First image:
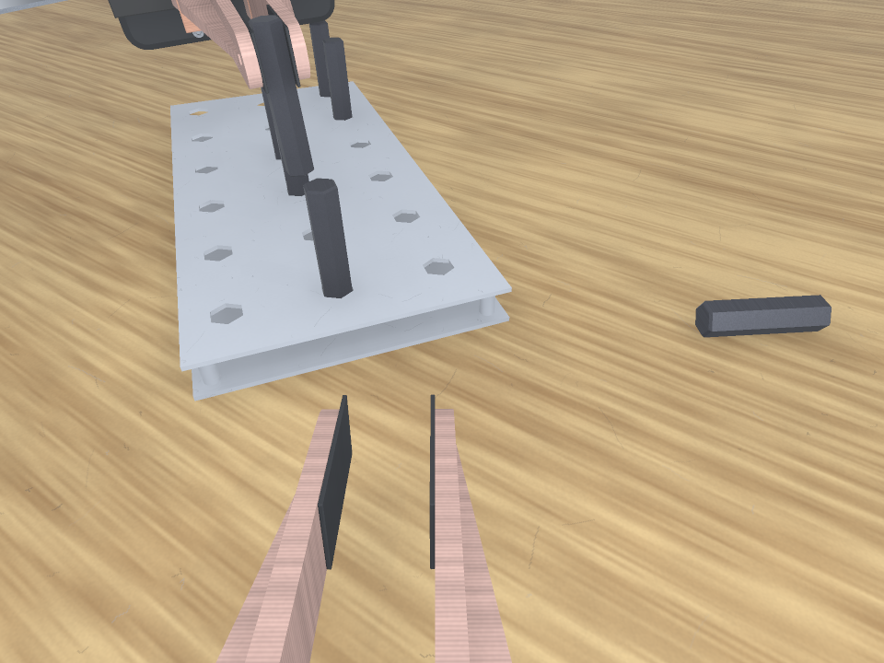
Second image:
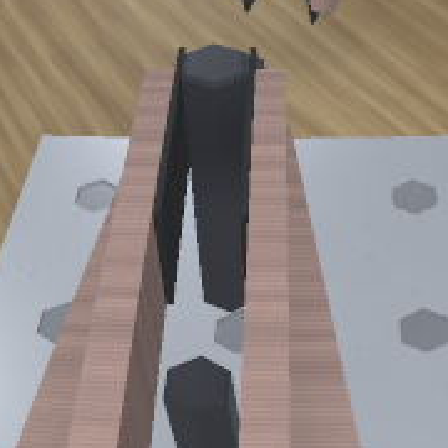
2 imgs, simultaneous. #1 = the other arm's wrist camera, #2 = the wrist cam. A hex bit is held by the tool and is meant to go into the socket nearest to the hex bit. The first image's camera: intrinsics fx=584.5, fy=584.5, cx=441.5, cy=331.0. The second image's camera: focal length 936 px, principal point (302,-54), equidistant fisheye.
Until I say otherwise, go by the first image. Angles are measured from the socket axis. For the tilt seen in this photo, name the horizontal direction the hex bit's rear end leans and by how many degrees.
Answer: Left, 3°
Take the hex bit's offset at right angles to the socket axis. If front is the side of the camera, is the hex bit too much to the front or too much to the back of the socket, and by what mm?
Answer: Too much to the back, 7.0 mm.
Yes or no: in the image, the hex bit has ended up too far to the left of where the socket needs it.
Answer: Yes
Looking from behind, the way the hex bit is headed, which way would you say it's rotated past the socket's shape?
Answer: Counterclockwise.
